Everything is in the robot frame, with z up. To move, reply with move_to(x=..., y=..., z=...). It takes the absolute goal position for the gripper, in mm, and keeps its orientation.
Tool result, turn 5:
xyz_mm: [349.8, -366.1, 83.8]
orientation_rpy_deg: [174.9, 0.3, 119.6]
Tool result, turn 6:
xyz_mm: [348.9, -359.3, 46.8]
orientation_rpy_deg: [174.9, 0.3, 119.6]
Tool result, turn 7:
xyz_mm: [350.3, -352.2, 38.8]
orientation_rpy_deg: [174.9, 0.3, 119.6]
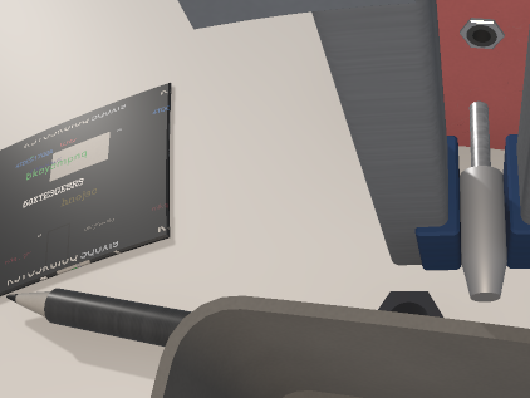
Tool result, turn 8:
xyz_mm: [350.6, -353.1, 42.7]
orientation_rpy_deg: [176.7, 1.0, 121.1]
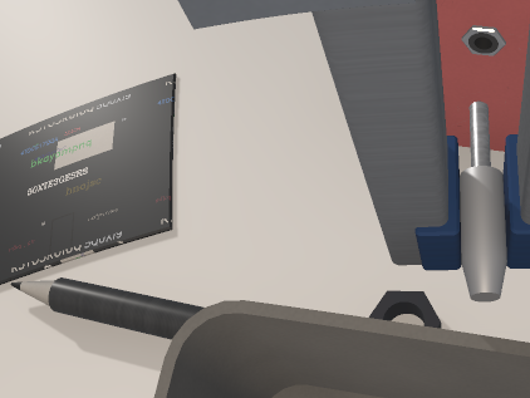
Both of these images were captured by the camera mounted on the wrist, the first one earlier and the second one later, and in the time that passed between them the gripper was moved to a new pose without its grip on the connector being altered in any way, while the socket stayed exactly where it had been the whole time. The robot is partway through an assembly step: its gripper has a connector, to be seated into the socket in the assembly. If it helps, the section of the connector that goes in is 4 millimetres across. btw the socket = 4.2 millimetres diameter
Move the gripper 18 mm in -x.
move_to(x=332.6, y=-353.1, z=42.7)
